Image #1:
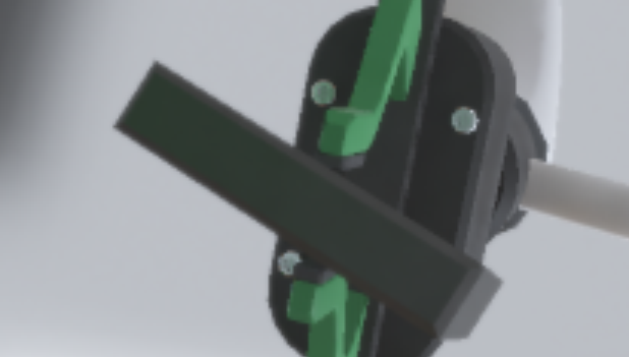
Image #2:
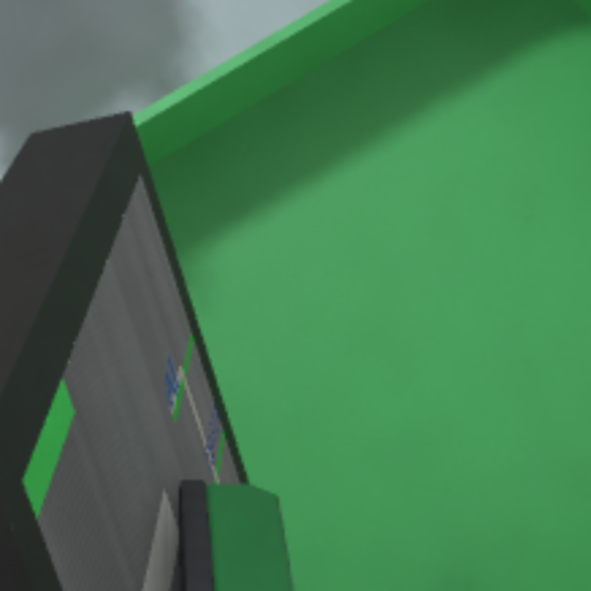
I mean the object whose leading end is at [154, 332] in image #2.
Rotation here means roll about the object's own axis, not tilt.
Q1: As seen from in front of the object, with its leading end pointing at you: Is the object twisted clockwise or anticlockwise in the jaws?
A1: Clockwise
